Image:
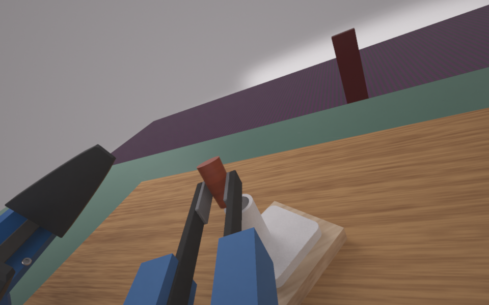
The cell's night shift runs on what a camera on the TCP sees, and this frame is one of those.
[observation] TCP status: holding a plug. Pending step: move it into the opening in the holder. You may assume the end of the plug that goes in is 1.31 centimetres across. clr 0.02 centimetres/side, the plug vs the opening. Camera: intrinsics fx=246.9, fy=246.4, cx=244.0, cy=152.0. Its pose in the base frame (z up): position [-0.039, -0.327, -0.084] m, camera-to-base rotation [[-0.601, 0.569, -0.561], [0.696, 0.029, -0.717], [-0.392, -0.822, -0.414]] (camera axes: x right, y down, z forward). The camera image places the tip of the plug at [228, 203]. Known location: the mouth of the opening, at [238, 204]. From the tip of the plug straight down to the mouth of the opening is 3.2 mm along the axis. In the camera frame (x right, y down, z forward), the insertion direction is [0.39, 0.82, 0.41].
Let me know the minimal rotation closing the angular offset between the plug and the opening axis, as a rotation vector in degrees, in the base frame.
[-11, 9, 0]
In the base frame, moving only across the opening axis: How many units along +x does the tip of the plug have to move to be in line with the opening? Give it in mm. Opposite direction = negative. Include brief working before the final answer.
Move right ≈ 4.3 mm, along [-0.87, 0.49, 0.00]
Move farther from the camera ≈ -1.3 mm, along [-0.49, -0.87, 0.00]
x: 4.3 × -0.87 + -1.3 × -0.49 = -3.1 mm
So: -3.1
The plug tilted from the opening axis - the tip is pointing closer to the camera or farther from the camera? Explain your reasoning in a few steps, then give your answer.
If it were straight, the plug would be seen about 57° from end-on
It's seen about 71° from end-on
Its tail end leans 71 - 57 = 14° farther from the camera, so its tip points closer to the camera
So: closer
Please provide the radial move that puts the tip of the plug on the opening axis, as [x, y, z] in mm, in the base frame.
[-3.1, 3.2, 0.0]
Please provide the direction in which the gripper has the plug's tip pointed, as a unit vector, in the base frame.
[0.15, 0.19, -0.97]
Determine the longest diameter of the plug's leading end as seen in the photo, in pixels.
20 px
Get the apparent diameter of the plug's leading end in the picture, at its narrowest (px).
7 px
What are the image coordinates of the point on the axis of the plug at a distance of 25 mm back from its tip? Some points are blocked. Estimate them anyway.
[209, 164]
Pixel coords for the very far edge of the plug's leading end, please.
[227, 200]
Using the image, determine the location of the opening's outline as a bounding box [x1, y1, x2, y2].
[227, 196, 249, 213]
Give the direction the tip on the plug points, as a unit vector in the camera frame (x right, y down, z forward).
[0.42, 0.89, 0.18]
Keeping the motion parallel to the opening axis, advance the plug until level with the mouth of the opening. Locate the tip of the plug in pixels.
[231, 207]
